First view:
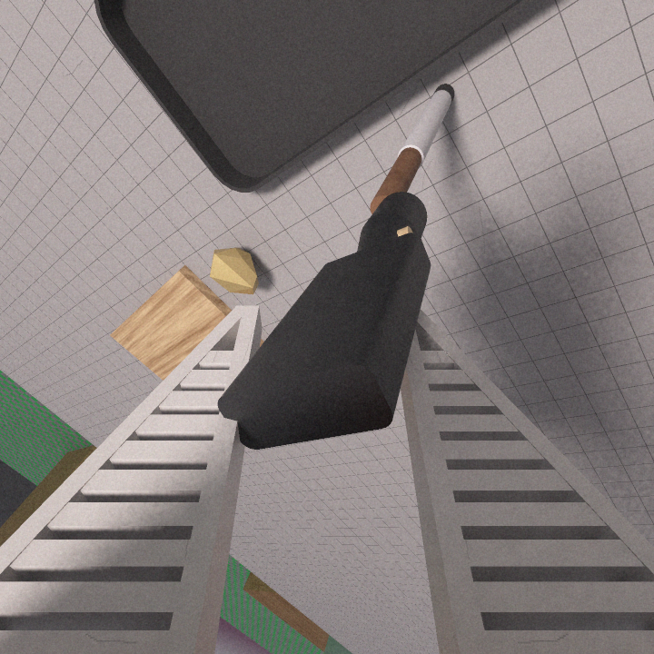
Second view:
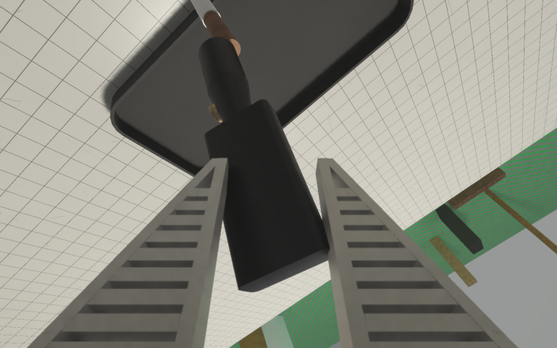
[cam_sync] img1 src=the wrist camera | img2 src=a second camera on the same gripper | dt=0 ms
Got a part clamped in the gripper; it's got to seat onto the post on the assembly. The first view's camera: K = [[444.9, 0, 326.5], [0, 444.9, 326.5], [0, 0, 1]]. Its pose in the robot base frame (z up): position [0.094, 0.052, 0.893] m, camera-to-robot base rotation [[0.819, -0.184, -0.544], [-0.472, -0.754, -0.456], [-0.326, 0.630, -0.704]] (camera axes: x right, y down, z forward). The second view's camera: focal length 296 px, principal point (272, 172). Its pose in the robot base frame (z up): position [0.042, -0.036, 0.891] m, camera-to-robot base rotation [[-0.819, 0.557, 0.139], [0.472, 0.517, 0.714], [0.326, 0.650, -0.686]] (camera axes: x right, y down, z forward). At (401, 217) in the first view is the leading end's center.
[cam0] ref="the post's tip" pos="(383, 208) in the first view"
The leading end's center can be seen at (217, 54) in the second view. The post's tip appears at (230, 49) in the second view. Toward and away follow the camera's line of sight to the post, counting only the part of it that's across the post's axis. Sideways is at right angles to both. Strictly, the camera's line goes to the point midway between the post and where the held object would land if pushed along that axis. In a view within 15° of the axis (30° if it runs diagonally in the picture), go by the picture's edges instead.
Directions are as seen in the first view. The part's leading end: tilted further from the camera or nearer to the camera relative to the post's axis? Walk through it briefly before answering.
Leading end at (401, 217)
50 mm back along its center line: (360, 294)
If it were straight, that would be at (348, 334)
The difference has a component of 38.0 px nearer to the camera
At about 3.95 px/mm, that's 38.0 / 3.95 = 9.6 mm
Its tail end leans asin(9.6 / 50) = 11° that way, so its leading end points further from the camera
Final answer: further
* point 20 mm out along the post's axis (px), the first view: (364, 244)
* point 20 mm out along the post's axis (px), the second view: (244, 71)
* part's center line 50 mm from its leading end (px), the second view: (250, 156)
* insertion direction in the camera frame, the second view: [-0.33, -0.65, 0.69]
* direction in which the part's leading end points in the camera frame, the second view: [-0.29, -0.78, 0.55]
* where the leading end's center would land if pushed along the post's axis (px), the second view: (215, 51)
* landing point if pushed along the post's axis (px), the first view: (403, 212)
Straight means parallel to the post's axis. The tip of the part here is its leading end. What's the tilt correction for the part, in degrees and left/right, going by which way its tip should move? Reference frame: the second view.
6° left
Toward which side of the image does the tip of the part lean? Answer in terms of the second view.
Right
